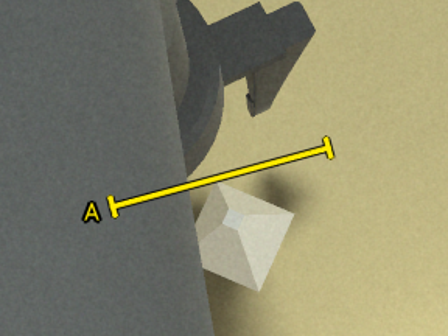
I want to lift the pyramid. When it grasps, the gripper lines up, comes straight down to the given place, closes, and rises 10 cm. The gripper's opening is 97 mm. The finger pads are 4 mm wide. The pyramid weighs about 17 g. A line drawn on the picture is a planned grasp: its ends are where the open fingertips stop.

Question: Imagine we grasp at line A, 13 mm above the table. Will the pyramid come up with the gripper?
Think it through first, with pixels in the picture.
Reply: Open fingertips: (112, 206) and (328, 147)
Way in: clear.
Between the pads: nothing. They close 5 mm to the side of it.
Answer: No.
